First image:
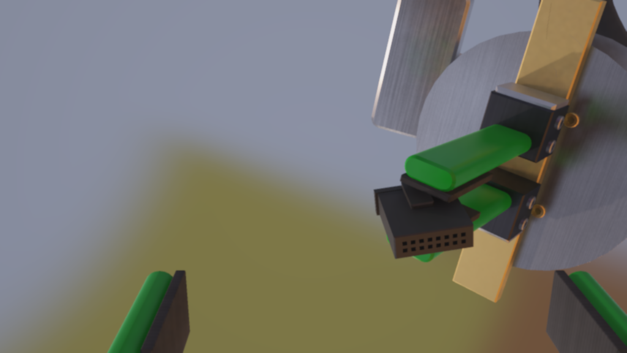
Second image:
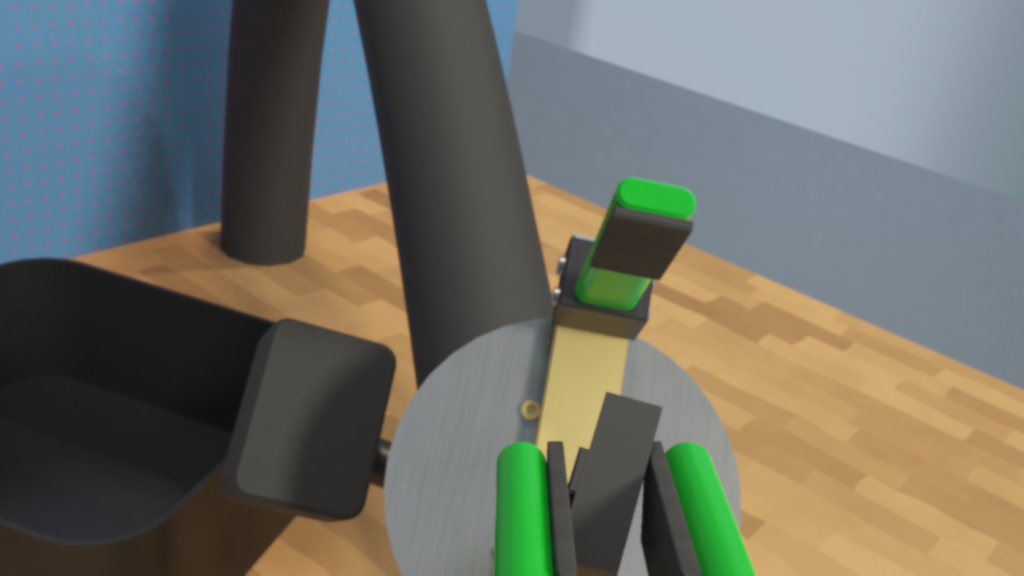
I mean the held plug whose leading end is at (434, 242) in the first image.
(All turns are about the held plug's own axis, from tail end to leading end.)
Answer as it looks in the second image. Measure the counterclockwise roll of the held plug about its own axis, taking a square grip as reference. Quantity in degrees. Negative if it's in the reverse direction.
-18

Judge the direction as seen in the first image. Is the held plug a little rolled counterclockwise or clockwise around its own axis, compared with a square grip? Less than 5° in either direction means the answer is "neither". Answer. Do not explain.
Counterclockwise
